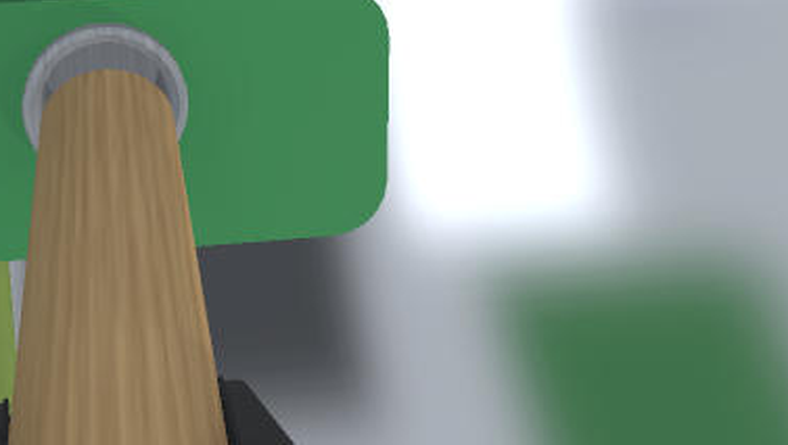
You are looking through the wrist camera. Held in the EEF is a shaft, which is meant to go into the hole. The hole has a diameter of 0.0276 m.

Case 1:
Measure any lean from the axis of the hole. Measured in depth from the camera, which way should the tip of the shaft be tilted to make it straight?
Away from the camera
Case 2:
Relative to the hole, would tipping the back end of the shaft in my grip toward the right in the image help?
Yes
